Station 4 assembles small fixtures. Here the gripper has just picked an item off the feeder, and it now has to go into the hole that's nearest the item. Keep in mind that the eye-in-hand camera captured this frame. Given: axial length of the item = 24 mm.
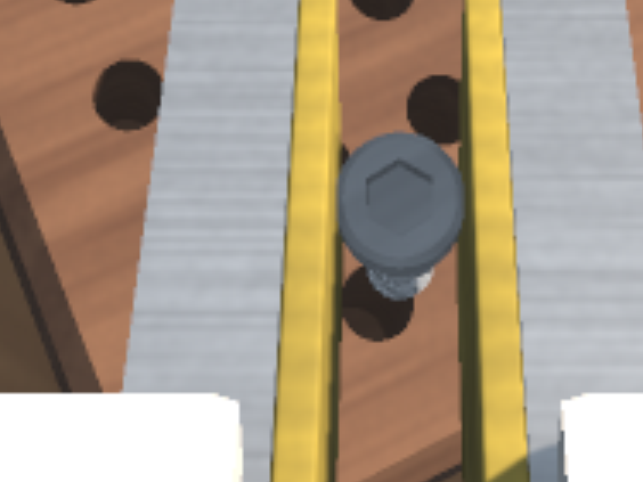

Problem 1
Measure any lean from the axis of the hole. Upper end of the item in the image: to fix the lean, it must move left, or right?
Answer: right

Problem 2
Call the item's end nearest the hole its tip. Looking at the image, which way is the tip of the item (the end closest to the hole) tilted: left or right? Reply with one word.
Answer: right

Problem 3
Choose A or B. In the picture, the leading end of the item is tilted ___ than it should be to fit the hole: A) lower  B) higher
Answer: B

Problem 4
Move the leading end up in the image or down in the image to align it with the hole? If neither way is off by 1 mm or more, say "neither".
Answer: neither

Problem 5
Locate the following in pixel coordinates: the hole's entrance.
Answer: [377, 301]

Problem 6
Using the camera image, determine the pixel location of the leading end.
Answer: [399, 264]

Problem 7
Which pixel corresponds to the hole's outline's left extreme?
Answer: [339, 300]

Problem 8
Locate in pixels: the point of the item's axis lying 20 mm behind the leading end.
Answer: [399, 211]

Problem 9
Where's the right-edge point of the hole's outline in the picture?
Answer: [414, 302]

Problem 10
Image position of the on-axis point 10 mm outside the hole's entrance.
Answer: [398, 268]

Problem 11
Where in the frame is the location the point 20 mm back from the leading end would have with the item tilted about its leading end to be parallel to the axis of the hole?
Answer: [454, 177]

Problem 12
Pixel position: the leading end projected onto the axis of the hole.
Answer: [400, 264]

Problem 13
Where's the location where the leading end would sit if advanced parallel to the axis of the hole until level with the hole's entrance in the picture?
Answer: [376, 302]

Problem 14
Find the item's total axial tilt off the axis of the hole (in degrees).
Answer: 9°
